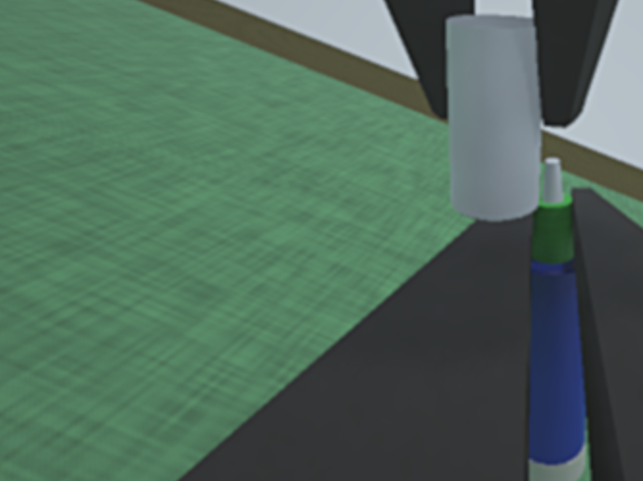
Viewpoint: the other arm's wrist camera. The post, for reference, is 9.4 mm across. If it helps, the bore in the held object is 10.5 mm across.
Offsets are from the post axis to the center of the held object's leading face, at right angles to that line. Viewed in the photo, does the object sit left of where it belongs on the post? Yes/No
Yes

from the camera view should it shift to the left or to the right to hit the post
to the right

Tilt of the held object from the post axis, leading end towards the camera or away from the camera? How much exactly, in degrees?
2.1° away

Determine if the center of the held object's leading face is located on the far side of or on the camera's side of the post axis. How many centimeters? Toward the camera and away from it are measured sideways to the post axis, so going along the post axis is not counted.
2.9 cm to the camera's side

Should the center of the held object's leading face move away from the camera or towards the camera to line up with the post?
away

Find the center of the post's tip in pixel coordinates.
(552, 160)

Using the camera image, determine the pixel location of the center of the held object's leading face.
(494, 202)

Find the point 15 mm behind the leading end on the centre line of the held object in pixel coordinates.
(495, 112)

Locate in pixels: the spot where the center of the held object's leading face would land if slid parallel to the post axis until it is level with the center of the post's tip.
(495, 217)

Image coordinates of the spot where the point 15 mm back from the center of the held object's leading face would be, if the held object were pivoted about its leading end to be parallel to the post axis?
(492, 111)
